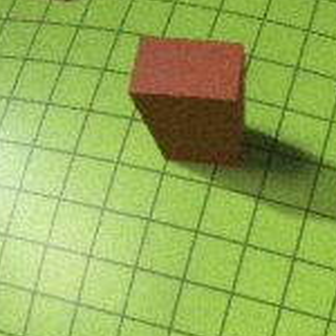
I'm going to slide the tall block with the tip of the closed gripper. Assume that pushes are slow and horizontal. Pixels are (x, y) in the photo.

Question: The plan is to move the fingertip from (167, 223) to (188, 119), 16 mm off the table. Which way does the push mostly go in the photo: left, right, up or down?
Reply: up

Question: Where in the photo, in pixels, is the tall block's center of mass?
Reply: (197, 110)

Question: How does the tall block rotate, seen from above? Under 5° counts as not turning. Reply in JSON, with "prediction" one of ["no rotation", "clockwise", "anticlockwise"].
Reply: {"prediction": "clockwise"}
